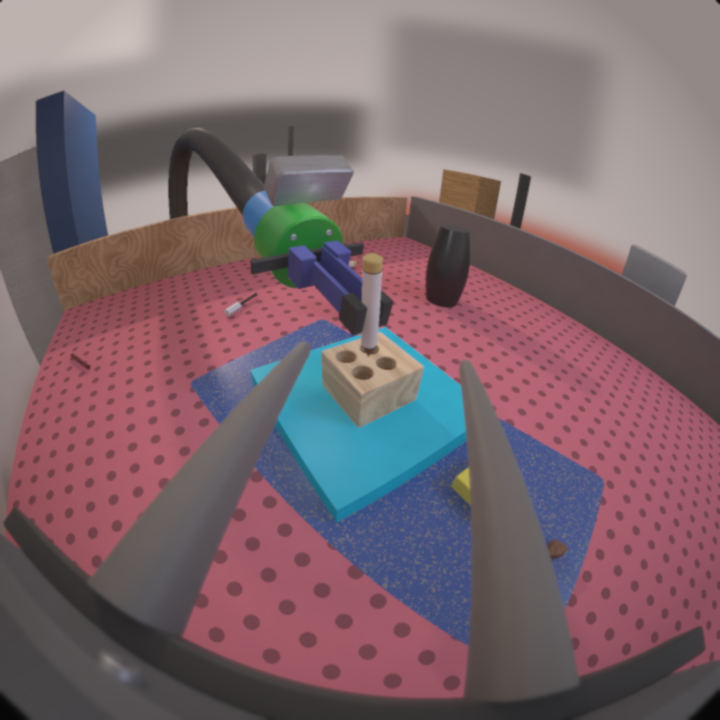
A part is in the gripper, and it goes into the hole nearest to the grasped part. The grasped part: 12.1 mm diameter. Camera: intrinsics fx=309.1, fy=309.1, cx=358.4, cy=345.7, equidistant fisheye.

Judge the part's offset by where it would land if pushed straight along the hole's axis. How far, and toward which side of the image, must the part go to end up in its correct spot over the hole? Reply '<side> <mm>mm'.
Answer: left 3.5mm
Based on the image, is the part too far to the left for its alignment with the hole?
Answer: No
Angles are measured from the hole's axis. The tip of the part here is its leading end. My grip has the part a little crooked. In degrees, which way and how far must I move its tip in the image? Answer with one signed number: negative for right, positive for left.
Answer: 2°
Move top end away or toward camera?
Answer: away
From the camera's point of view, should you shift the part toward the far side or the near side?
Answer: The near side
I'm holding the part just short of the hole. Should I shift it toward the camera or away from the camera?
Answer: I should shift it toward the camera.
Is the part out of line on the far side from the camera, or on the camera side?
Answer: On the far side from the camera, 4.9 mm.
